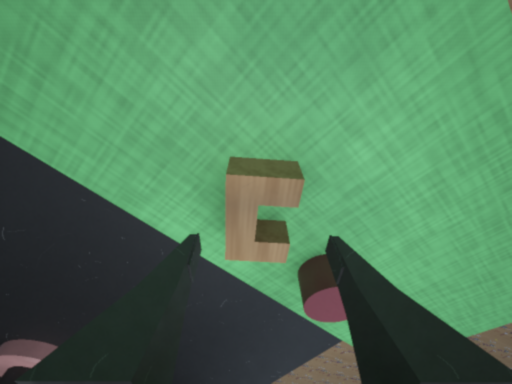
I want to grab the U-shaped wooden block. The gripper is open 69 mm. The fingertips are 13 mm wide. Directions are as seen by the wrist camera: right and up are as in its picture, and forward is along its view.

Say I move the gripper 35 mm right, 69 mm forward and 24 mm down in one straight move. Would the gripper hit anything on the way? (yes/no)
yes

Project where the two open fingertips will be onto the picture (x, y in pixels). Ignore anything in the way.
(262, 251) and (342, 252)
